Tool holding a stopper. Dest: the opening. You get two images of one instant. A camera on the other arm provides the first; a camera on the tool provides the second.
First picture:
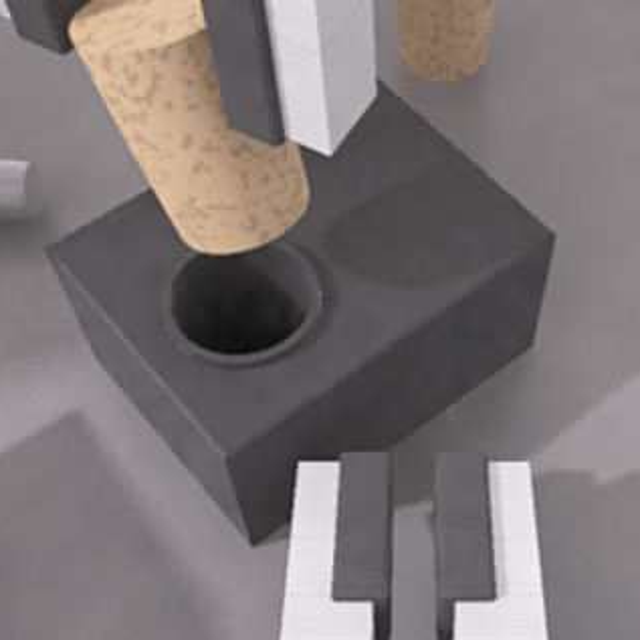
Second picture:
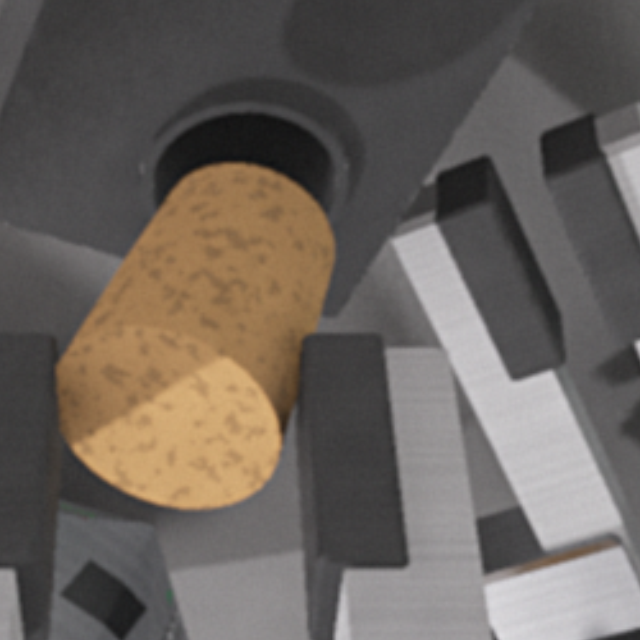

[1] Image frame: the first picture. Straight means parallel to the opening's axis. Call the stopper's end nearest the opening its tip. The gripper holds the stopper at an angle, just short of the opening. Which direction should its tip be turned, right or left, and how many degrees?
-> Left, 9 degrees

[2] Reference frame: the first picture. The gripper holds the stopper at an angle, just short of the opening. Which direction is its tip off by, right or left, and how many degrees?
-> Right, 9 degrees

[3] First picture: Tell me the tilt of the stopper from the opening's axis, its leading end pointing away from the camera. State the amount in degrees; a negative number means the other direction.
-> -15

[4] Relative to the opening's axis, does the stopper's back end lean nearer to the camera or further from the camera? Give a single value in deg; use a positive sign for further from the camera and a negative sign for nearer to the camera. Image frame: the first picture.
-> 15

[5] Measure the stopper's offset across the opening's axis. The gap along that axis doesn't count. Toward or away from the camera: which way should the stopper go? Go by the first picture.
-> Toward the camera

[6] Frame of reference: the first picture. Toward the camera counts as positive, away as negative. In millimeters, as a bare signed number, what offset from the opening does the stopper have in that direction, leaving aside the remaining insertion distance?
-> -3.5
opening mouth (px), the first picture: (240, 296)
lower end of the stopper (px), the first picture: (243, 209)
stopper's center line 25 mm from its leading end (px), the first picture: (173, 35)
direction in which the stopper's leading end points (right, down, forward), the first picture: [0.20, 0.62, 0.76]
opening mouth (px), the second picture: (244, 187)
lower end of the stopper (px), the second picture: (247, 239)
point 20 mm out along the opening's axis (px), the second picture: (249, 310)
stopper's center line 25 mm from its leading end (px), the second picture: (177, 392)
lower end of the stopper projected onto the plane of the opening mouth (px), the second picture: (243, 155)
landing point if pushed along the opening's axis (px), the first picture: (256, 273)

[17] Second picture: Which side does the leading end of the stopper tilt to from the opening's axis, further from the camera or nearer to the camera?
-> further

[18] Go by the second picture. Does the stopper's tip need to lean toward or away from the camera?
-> It needs to lean toward the camera.
